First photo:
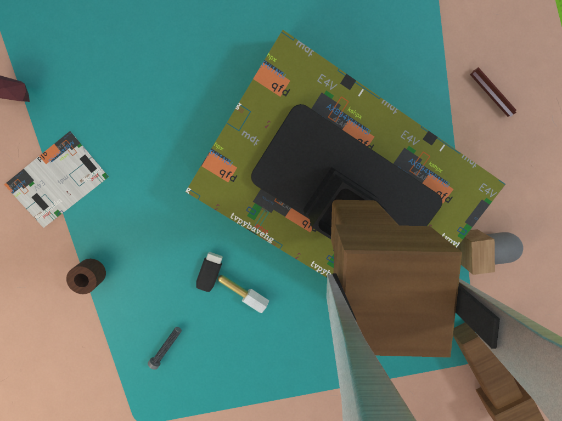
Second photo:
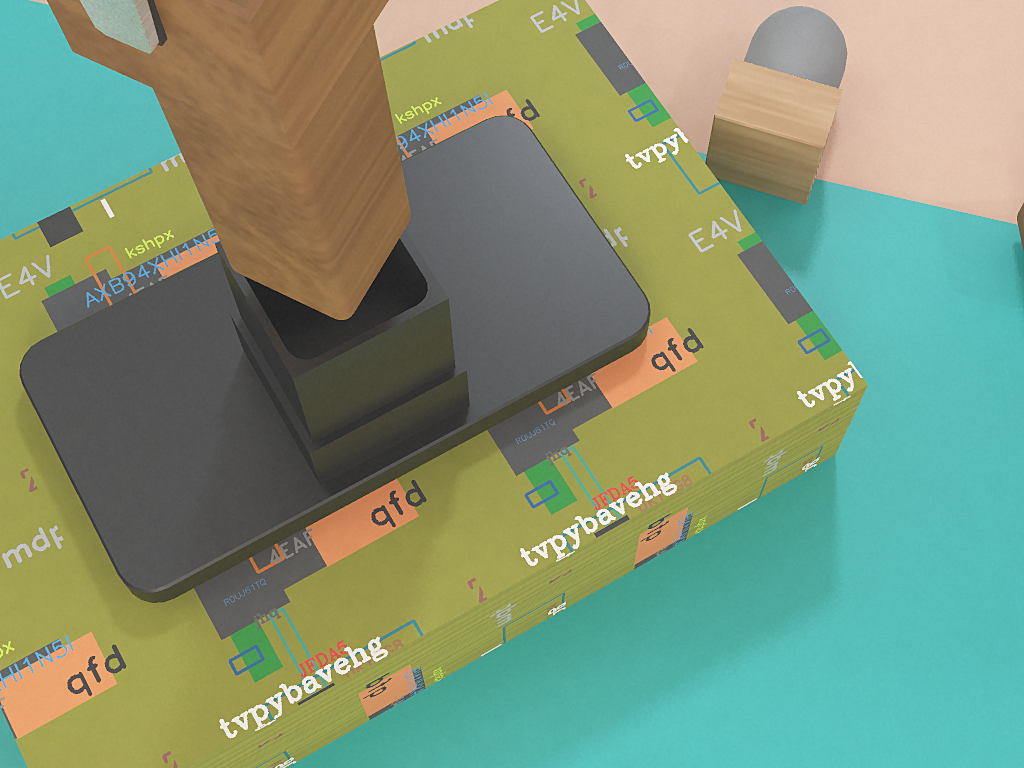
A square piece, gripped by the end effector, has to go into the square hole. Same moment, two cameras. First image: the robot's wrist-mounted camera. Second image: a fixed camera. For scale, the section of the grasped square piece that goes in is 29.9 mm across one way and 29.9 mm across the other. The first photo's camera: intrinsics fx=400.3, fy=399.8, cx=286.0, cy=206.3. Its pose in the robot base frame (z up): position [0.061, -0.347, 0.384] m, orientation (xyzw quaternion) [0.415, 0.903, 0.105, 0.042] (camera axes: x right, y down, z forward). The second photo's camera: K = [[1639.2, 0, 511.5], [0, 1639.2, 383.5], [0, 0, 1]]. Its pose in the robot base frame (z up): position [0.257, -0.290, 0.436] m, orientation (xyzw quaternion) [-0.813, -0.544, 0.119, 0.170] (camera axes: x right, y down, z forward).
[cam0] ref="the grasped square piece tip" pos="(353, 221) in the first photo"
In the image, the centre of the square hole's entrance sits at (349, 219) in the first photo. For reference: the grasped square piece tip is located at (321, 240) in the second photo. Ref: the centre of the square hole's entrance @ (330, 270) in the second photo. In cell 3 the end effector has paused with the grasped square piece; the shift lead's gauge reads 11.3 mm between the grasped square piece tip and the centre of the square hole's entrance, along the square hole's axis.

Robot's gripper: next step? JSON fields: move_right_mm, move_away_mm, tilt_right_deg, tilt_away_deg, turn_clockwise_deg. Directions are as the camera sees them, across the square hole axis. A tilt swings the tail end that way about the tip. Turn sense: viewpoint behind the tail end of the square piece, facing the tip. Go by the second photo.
{"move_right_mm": 0.4, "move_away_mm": -1.5, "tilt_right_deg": 2, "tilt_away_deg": 1, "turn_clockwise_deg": 32}
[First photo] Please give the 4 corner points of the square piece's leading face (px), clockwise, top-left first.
(333, 200), (376, 201), (373, 242), (332, 241)
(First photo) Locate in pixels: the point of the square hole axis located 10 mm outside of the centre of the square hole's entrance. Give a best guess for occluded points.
(352, 223)
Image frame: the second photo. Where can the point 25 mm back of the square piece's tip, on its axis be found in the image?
(303, 183)
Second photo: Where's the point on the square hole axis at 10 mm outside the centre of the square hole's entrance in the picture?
(325, 248)
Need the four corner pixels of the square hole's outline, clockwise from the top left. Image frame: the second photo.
(227, 246), (362, 179), (435, 295), (297, 367)
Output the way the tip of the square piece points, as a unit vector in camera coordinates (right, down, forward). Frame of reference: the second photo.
[0.04, 0.38, 0.93]
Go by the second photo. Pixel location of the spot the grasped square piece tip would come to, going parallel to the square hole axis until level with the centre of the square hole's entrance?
(327, 265)
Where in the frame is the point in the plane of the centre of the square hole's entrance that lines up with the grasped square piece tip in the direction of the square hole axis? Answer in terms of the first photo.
(351, 217)
